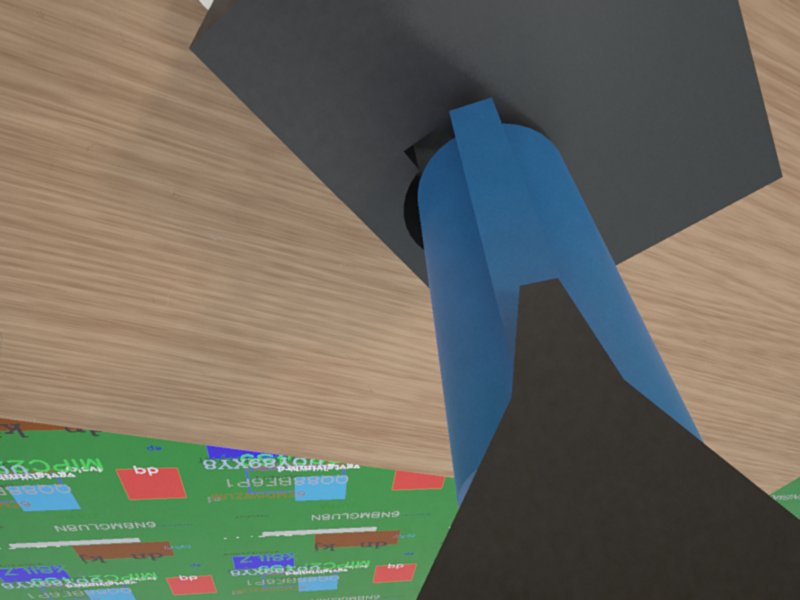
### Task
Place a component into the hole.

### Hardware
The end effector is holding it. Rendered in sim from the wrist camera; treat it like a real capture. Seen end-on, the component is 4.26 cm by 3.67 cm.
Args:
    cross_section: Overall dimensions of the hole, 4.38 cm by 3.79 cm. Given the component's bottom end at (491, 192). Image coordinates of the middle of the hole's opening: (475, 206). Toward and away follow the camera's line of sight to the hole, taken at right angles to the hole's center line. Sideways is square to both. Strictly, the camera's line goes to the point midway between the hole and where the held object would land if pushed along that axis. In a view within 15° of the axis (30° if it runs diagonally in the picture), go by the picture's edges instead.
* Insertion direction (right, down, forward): [-0.10, -0.68, 0.72]
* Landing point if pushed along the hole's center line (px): (488, 183)

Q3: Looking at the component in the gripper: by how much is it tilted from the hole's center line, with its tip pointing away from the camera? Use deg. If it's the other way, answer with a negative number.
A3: 0

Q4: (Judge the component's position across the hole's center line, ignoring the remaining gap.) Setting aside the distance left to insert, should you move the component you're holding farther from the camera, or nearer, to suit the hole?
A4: Farther

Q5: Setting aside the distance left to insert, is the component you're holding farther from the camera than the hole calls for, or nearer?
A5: Nearer

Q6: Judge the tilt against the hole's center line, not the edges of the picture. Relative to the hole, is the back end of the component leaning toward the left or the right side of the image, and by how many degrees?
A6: Toward the left side, 3 degrees

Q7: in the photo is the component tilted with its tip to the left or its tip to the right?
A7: right

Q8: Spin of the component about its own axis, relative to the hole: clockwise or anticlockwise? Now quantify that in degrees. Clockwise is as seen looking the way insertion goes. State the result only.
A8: Clockwise, 18°

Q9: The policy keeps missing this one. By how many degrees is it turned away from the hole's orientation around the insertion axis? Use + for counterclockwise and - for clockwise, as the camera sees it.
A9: -18°
